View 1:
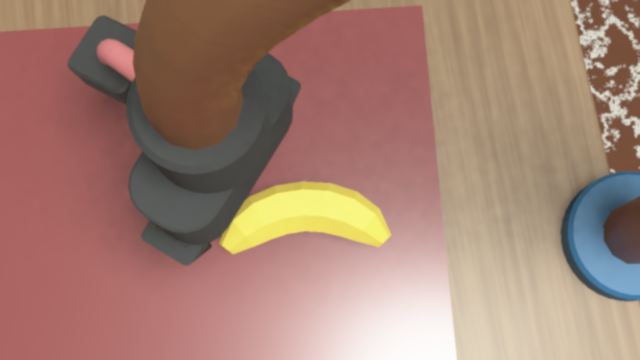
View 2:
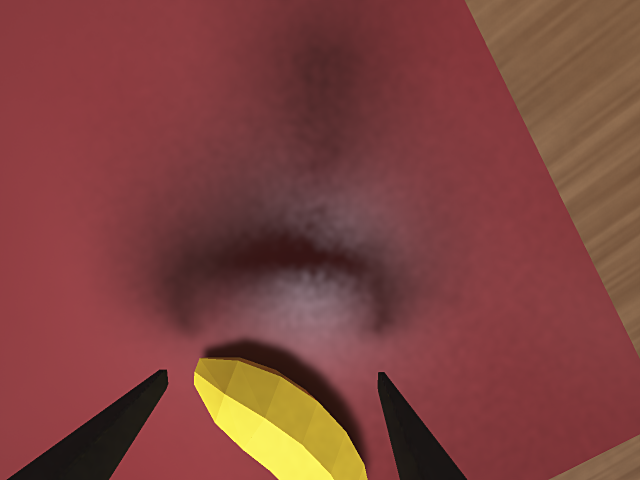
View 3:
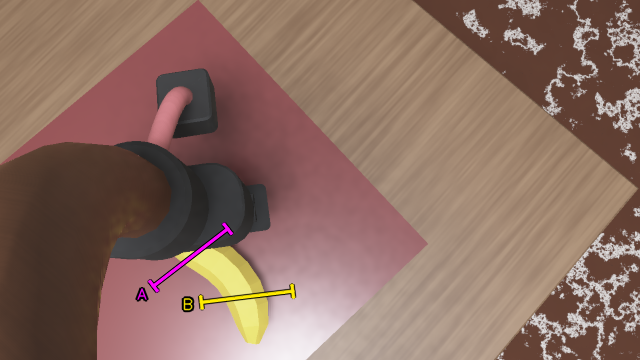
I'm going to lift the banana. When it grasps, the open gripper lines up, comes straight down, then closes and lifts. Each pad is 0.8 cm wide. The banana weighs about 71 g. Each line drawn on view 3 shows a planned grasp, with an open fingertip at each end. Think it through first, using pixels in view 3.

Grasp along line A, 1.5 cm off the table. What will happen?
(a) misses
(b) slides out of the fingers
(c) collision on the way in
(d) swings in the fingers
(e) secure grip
Open fingertips: [153, 286] and [227, 228]
Way in: clear.
The fingers overlap it by 1.4 cm from their tips.
They meet a corner or a slope.
That's too steep for friction to hold.
Answer: b
